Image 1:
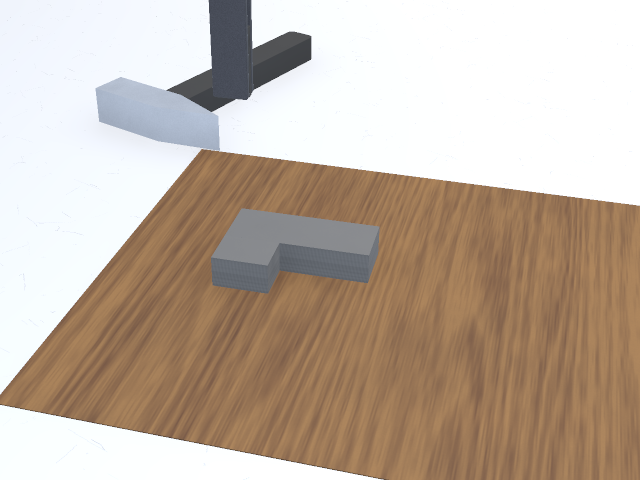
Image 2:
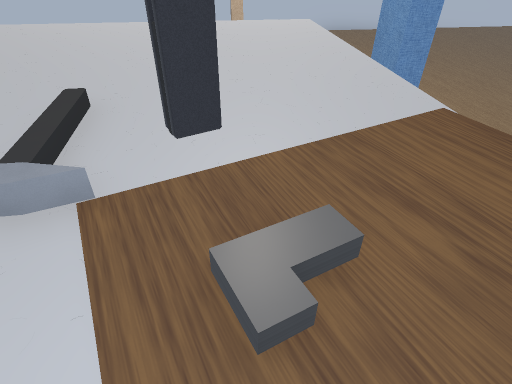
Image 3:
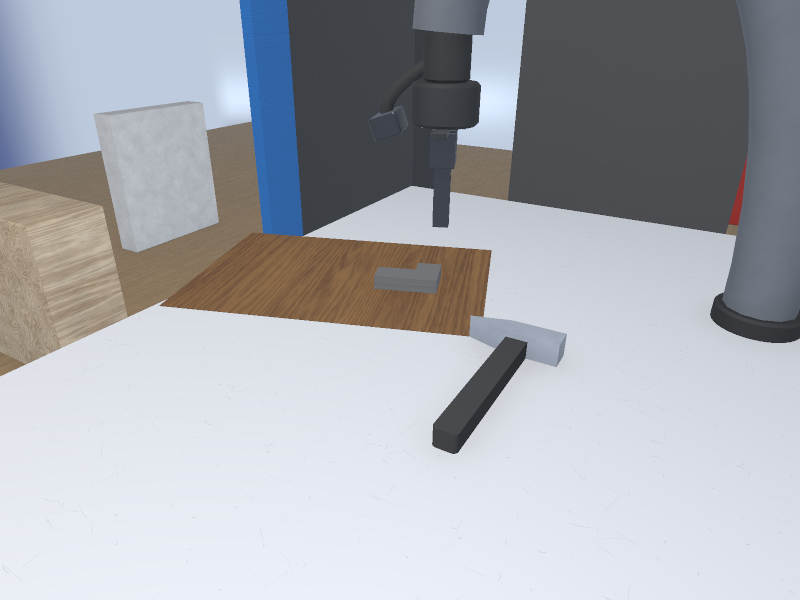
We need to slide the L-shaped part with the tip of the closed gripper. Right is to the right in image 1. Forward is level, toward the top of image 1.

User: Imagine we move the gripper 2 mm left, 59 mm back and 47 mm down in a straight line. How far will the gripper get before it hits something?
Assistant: All the way
